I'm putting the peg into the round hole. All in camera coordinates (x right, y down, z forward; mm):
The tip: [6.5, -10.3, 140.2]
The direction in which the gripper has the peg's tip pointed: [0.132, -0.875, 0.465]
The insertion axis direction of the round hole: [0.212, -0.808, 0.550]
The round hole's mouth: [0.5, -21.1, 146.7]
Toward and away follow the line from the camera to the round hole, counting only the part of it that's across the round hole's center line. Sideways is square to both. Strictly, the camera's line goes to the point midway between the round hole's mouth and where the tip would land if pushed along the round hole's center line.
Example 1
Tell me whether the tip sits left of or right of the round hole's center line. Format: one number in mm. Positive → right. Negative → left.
8.6
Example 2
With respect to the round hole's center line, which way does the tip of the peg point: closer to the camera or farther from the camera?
closer
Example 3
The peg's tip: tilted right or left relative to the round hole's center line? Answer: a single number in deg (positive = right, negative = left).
-5
